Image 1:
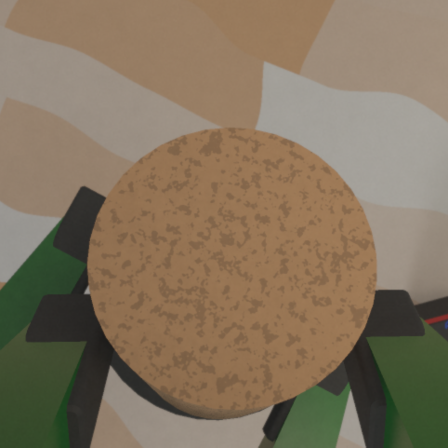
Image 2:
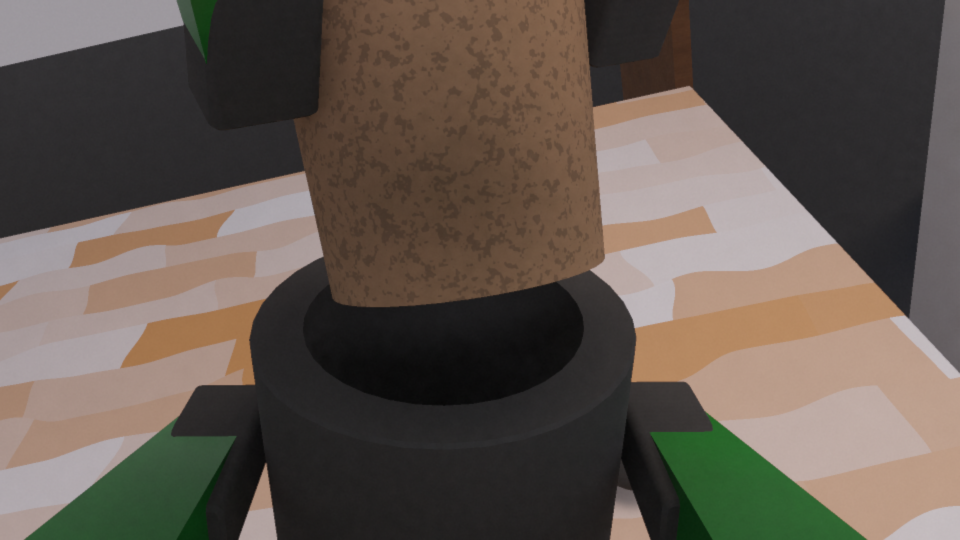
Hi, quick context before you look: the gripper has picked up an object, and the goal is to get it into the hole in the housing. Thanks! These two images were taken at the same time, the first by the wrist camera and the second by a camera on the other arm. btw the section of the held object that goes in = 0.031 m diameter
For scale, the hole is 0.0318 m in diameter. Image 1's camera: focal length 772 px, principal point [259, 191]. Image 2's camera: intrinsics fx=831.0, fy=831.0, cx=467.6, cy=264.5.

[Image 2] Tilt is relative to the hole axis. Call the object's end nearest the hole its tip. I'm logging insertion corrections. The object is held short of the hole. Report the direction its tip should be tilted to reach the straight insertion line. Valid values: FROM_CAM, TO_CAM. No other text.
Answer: FROM_CAM

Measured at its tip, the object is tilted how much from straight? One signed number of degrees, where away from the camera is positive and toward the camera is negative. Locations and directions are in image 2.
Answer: -21°

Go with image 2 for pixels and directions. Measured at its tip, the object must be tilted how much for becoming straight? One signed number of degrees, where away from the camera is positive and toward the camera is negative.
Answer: +21°

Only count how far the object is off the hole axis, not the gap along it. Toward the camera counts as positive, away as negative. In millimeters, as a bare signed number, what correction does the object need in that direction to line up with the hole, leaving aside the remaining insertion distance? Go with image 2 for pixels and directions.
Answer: -2.6

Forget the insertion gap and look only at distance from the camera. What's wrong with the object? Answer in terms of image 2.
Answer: Too close to the camera.

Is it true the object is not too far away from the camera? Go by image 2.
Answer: Yes

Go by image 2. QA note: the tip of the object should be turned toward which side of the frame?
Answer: Left

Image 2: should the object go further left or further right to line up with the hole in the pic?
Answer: further left

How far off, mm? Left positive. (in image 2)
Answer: -2.7 mm
